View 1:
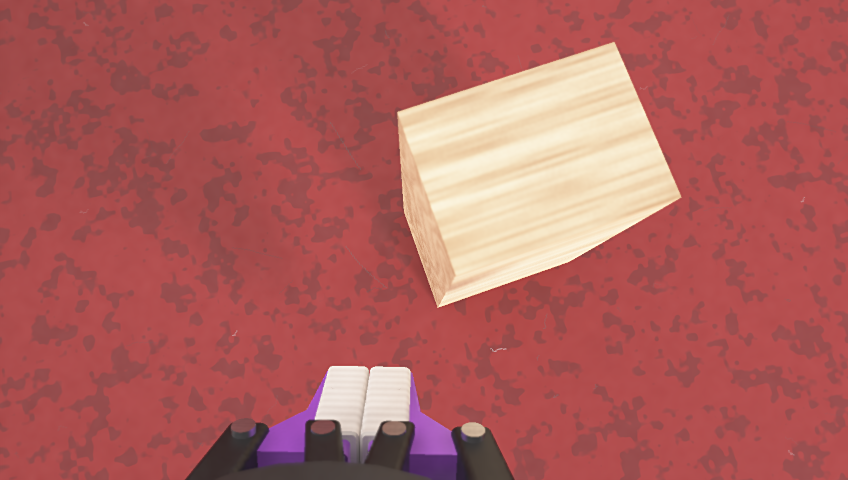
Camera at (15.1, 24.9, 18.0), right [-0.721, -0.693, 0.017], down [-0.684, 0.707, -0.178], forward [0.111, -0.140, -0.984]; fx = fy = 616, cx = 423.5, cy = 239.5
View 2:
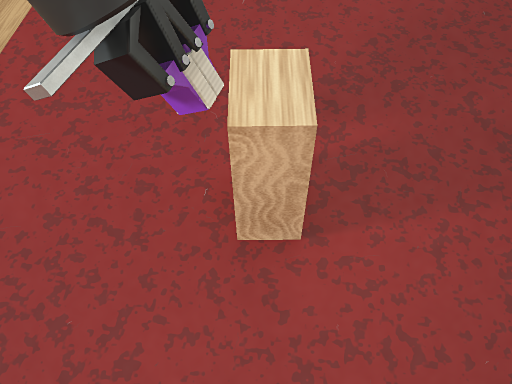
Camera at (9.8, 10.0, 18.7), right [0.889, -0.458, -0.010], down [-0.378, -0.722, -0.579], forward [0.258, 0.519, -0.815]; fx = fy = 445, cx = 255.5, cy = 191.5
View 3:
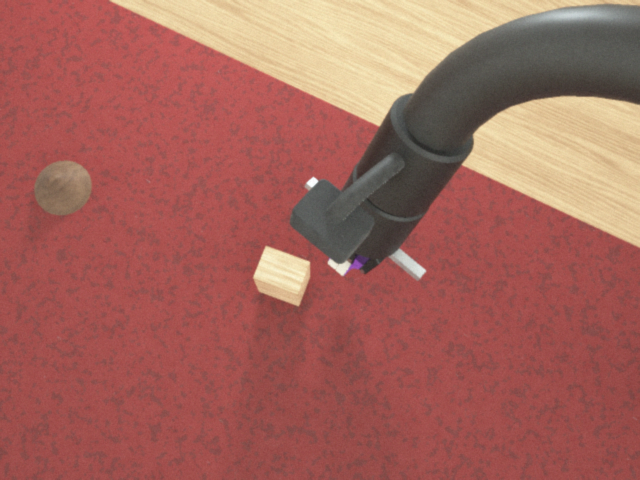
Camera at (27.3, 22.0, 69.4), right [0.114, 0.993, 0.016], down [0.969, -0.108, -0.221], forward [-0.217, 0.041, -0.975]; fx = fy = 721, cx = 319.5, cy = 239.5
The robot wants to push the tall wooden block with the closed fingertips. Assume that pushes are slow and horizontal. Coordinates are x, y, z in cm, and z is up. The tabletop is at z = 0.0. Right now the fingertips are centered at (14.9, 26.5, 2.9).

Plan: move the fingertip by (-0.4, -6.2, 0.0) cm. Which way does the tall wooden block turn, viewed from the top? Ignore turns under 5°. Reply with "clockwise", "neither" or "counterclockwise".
counterclockwise

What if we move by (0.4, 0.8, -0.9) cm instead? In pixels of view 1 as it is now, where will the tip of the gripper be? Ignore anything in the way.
(336, 416)
